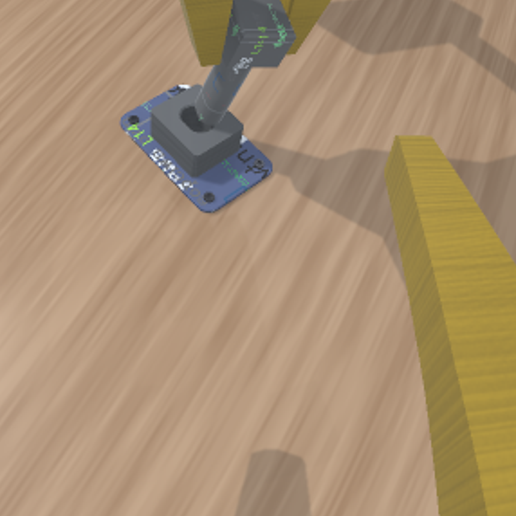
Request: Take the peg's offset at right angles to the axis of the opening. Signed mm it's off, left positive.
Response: -3.6 mm

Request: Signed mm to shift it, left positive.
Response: 3.6 mm

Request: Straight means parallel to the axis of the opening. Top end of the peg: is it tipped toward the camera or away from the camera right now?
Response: toward

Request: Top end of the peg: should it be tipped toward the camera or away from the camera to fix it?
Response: away

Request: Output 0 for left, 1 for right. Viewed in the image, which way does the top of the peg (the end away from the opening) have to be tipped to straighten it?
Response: 0

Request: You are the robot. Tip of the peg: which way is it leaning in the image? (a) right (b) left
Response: b

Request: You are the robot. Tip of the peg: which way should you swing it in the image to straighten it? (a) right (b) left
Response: a

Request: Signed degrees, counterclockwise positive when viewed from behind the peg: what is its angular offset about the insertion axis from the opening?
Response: -23

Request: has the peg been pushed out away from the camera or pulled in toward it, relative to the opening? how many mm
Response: pushed out away from the camera, 2.6 mm
